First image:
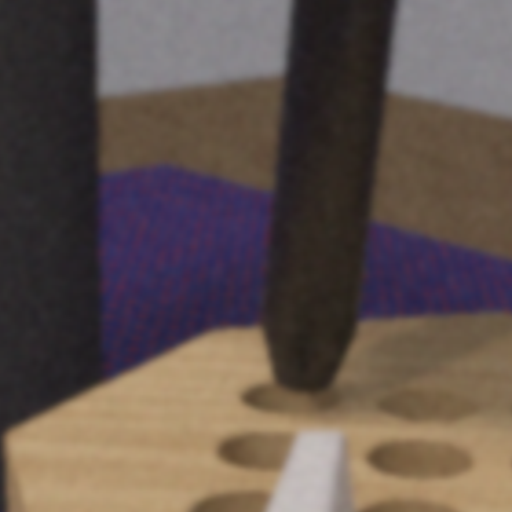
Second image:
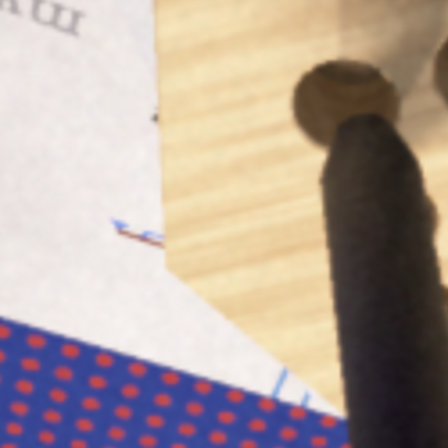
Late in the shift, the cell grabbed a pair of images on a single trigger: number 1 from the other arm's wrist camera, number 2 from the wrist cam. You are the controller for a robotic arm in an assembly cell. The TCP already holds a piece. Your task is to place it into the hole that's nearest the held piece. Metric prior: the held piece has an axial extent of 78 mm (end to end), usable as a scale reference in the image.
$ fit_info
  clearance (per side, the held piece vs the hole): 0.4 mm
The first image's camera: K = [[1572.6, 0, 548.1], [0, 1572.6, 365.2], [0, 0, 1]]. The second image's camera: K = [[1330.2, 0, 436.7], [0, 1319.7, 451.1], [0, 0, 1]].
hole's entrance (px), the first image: [291, 395]
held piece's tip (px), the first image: [303, 378]
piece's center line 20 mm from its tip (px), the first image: [318, 237]
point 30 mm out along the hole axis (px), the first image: [295, 171]
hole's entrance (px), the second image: [345, 108]
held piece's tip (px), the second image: [365, 139]
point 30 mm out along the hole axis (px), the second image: [332, 262]
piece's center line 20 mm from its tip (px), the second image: [382, 253]
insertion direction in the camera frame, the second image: [0.00, -0.73, 0.68]
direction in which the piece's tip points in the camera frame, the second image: [-0.13, -0.79, 0.60]
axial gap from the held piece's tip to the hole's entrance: 3 mm
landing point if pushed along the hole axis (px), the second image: [366, 123]
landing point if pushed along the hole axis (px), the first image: [302, 403]

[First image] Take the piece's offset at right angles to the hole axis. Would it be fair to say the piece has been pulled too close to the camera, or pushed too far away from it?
pulled

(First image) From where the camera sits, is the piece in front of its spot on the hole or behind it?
in front

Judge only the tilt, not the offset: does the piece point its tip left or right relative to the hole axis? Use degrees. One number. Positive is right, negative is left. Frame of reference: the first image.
-4

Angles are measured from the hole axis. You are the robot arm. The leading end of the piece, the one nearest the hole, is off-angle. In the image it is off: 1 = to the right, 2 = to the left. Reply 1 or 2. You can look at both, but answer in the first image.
2

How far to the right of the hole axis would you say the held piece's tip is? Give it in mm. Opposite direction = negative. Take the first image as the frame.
+1

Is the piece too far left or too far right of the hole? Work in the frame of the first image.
right

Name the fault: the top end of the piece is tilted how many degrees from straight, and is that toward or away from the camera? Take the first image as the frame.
8 degrees toward the camera

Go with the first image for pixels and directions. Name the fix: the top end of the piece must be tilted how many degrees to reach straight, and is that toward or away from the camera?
8 degrees away from the camera

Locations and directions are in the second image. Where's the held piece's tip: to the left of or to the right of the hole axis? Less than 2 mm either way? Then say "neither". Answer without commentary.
right

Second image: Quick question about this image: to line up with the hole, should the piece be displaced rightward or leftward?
It should be displaced leftward.

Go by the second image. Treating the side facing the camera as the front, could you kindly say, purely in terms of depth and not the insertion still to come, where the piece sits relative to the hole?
Behind it

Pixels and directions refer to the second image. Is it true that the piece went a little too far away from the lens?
Yes
